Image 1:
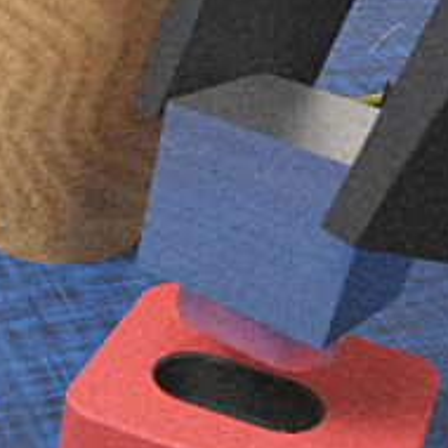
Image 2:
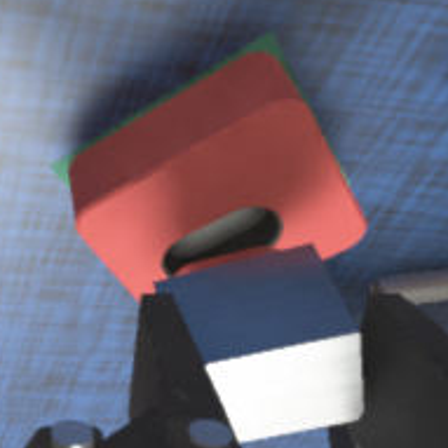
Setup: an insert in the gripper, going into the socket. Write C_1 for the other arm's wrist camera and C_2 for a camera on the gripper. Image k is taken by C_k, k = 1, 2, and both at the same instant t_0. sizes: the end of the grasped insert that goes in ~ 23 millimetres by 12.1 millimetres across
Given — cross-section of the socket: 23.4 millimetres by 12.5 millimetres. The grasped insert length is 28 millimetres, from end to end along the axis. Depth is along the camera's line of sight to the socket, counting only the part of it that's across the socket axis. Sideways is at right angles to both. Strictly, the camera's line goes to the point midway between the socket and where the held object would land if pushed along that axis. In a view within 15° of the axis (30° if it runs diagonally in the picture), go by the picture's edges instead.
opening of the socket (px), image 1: [237, 390]
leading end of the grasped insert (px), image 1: [252, 332]
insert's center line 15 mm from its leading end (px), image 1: [283, 226]
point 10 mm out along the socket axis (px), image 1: [254, 328]
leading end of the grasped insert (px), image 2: [229, 277]
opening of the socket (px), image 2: [220, 247]
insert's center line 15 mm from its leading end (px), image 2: [249, 334]
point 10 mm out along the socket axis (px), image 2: [233, 282]
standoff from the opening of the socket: 0.0090 m
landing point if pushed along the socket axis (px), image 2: [218, 245]
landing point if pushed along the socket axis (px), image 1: [236, 387]
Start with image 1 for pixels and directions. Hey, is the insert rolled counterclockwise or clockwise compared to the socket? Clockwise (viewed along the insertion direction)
clockwise
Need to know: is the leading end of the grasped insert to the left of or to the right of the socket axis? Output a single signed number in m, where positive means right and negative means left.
-0.0002
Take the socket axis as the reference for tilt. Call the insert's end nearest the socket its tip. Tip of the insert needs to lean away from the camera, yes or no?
Yes
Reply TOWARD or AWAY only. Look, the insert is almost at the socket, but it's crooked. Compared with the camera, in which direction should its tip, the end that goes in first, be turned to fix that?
AWAY
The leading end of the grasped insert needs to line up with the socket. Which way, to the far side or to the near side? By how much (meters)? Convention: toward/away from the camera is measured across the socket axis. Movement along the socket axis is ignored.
0.0008 m to the near side
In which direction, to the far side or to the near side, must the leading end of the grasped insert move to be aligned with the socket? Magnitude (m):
0.0008 m to the near side
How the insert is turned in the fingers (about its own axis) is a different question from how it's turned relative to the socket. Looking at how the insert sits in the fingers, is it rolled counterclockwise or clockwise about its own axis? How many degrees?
20.4° counterclockwise
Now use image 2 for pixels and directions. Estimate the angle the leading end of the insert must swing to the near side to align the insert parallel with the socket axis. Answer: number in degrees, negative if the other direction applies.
2.6
